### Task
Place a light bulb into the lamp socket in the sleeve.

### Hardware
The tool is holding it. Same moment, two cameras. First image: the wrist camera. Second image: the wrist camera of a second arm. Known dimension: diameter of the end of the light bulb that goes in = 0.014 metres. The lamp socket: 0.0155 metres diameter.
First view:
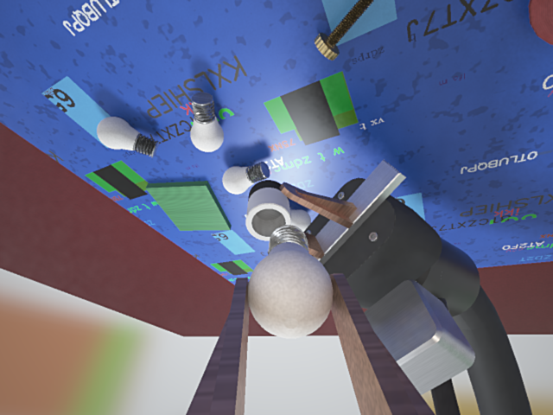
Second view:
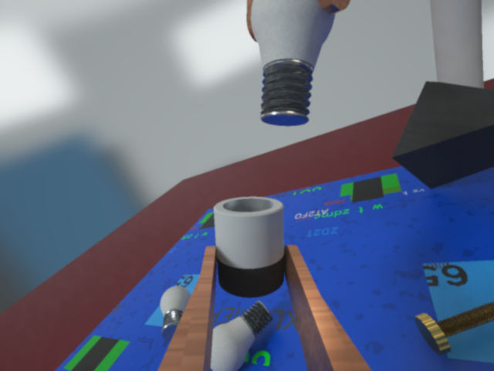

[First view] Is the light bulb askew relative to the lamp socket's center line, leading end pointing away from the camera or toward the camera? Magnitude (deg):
away, 10°
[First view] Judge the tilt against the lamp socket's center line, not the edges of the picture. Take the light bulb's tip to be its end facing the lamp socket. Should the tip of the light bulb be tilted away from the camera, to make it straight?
No
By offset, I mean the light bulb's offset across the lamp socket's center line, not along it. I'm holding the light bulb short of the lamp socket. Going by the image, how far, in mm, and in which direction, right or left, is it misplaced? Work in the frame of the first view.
7.4 mm, right
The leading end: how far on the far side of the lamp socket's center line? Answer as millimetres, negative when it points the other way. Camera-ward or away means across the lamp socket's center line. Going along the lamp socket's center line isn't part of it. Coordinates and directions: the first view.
-7.9
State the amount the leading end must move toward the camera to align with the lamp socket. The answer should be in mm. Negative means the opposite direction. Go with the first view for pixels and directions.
-7.9
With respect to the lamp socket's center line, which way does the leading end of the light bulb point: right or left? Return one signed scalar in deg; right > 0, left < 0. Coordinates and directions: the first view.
3
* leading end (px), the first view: (288, 241)
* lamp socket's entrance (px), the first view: (268, 223)
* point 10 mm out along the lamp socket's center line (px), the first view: (268, 236)
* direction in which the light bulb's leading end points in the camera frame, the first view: [0.02, -0.36, 0.93]
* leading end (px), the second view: (284, 121)
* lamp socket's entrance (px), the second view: (248, 204)
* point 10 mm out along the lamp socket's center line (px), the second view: (247, 171)
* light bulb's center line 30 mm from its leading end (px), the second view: (292, 11)
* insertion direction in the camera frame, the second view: [0.03, 0.98, 0.19]
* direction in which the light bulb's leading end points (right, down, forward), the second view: [-0.07, 1.00, 0.04]
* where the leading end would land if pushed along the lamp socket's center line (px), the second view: (284, 203)
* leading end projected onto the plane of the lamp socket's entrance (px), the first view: (284, 207)
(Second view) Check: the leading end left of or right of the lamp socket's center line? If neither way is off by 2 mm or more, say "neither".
right
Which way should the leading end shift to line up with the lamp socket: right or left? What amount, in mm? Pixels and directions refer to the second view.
left, 10.8 mm
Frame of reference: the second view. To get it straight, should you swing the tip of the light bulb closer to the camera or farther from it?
farther
